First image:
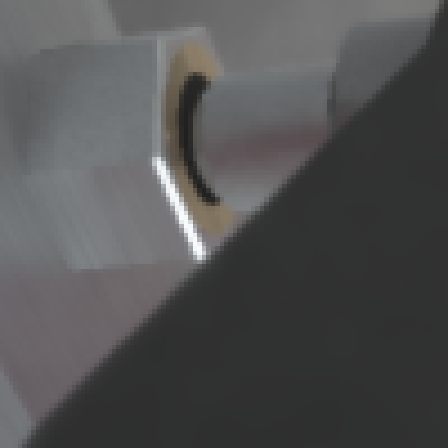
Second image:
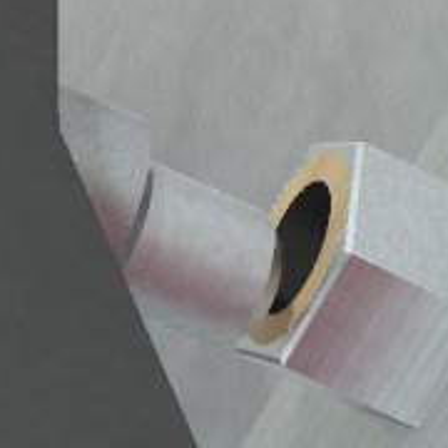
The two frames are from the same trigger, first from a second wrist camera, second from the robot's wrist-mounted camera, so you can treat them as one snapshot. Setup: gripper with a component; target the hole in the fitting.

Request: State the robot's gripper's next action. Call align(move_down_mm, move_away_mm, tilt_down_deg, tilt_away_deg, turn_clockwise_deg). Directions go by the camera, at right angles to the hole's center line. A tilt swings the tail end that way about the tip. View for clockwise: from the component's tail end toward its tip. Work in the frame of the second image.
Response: align(-4.1, 2.9, -1, 2, 0)

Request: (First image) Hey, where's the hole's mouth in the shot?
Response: (204,139)

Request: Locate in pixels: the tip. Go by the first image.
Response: (212,143)

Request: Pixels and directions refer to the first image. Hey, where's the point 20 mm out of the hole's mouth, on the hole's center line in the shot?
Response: (429,110)

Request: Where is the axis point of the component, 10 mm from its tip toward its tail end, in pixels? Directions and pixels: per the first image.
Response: (326,131)

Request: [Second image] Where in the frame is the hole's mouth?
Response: (295,246)

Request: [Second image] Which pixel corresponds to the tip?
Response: (257,287)

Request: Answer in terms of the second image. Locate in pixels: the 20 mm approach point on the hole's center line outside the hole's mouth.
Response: (76,142)

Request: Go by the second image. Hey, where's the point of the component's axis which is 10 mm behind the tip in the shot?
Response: (145,238)

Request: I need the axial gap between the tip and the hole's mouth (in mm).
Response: 2.7 mm

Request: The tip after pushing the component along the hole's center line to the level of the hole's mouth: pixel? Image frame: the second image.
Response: (286,301)

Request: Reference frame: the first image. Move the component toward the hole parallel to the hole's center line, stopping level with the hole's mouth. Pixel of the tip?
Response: (182,147)

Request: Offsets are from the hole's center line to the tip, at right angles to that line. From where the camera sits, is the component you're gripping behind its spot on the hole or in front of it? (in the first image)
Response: In front

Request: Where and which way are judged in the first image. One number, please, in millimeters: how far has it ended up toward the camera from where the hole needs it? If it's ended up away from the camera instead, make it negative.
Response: +5.0 mm

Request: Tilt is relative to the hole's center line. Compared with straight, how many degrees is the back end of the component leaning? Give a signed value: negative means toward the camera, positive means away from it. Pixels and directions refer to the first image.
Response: -2°
